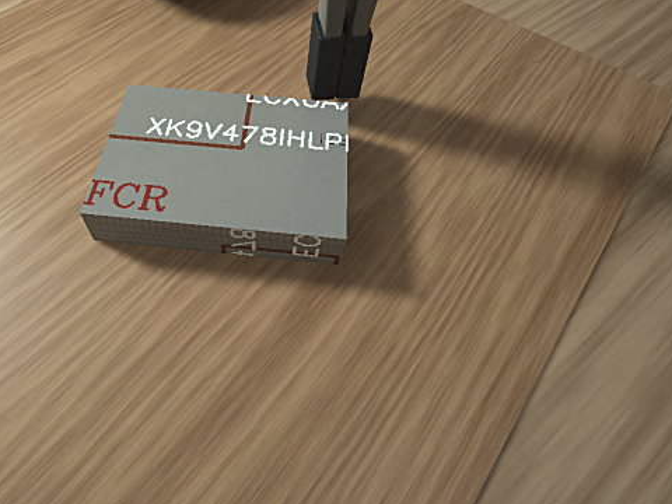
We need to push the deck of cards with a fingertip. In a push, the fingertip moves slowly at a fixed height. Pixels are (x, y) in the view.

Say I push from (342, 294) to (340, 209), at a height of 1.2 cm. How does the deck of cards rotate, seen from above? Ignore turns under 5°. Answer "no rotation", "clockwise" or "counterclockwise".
counterclockwise
